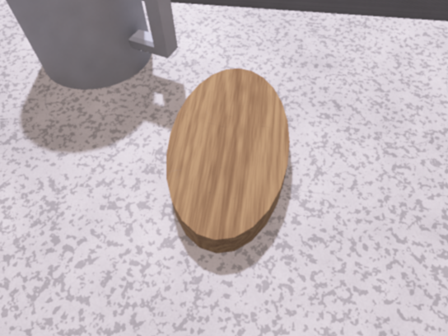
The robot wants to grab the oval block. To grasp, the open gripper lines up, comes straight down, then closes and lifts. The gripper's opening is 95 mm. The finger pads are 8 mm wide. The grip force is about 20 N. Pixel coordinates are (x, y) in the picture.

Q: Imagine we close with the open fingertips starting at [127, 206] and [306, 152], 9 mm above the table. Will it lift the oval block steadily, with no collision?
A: Yes.
